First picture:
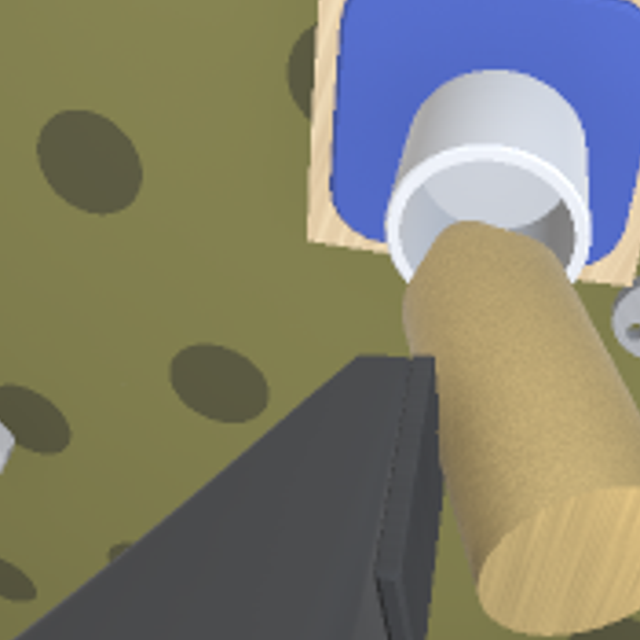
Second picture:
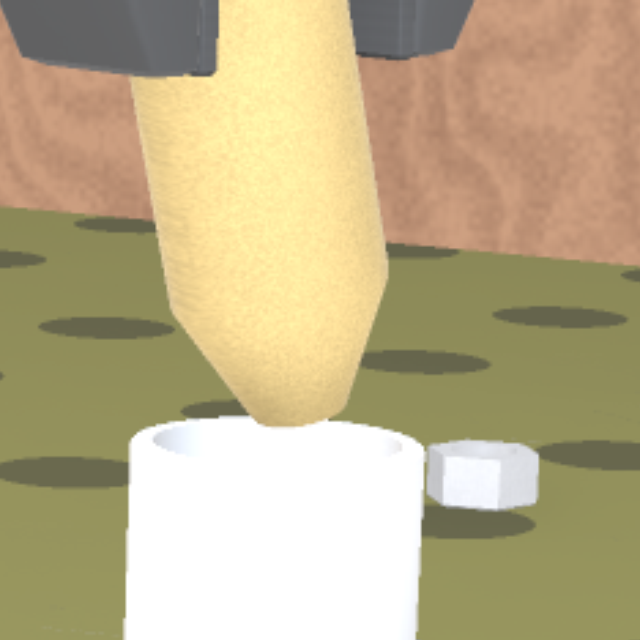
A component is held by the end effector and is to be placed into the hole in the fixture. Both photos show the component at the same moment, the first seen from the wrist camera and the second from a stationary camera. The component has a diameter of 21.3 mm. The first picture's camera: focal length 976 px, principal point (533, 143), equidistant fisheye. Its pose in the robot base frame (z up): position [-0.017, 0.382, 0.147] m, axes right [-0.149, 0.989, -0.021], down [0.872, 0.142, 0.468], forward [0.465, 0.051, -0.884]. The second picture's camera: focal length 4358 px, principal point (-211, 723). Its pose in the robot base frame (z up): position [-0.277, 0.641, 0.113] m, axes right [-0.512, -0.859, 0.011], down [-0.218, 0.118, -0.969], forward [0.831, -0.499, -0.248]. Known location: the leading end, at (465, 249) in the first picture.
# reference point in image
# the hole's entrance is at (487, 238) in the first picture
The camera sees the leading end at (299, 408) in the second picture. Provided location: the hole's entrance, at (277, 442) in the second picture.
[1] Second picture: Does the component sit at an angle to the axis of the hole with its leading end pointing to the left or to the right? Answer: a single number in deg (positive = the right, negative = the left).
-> +11
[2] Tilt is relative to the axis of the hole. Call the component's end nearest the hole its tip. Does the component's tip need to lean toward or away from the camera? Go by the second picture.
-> It needs to lean toward the camera.
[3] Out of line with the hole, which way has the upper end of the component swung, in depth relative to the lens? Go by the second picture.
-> Toward the lens
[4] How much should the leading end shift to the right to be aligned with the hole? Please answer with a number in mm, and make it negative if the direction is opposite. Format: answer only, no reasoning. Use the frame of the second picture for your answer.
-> -2
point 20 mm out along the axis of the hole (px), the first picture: (476, 329)
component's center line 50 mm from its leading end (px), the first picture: (574, 526)
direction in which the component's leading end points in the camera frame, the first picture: [-0.26, -0.44, 0.86]
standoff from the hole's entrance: 3 mm
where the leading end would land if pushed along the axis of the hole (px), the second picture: (298, 439)
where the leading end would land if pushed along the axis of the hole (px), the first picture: (467, 237)
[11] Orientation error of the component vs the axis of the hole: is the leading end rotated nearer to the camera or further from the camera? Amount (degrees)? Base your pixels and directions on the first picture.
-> further, 3°
